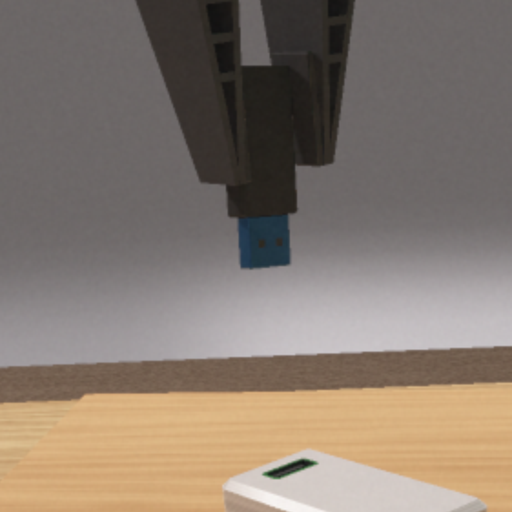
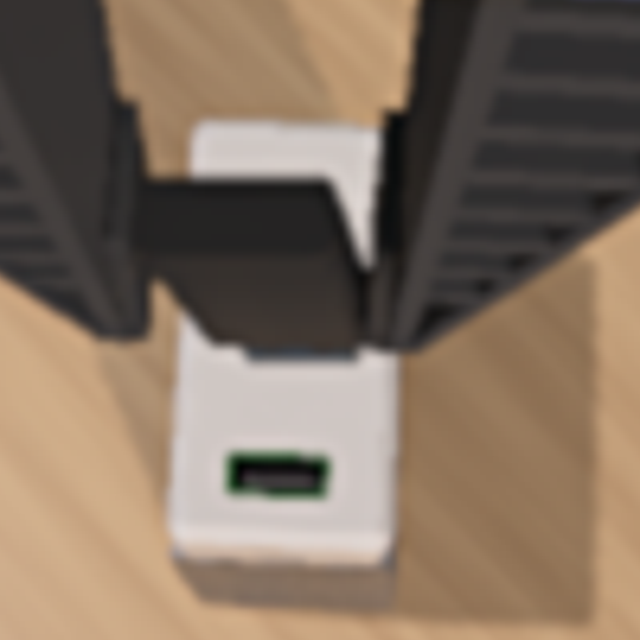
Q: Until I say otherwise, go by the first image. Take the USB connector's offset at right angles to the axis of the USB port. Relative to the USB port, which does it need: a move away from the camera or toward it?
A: away
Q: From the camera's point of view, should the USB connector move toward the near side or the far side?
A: Toward the far side.
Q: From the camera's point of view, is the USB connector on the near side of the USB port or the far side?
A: The near side.
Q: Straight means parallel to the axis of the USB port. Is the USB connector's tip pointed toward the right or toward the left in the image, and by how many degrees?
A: Toward the left, 3°
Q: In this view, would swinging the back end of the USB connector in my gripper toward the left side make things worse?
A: No
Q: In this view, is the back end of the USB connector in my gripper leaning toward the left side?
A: No
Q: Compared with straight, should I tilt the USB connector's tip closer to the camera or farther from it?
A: Farther from the camera.
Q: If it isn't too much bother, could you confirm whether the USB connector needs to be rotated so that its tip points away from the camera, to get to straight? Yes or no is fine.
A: Yes
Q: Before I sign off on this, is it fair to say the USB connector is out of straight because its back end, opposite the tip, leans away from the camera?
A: Yes
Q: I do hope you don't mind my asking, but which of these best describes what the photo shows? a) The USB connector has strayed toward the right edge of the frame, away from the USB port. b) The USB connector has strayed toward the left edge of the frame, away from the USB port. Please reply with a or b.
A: b
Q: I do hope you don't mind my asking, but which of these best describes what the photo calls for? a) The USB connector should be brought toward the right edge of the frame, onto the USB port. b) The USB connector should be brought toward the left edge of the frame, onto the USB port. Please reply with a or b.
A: a
